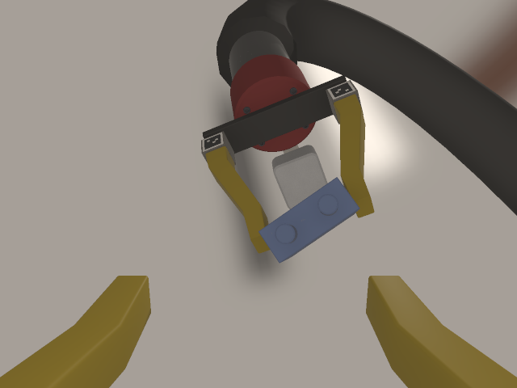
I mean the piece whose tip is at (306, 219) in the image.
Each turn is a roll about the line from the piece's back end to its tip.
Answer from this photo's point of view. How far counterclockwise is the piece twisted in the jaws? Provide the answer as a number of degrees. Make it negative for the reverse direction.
+15
